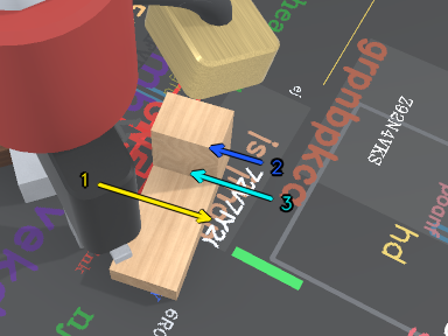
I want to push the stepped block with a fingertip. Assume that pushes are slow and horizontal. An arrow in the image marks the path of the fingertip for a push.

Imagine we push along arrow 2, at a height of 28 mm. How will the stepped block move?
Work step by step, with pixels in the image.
The push goes from (261, 162) to (212, 147).
In the image, it goes mostly left.
The center of mass is at (180, 180). Projected to the push's height, it's at (180, 172).
The push's line passes above the center of mass.
Pushing left, above the center of mass, turns it counterclockwise.
Answer: It slides, and turns counterclockwise by about 20° (seen from above).
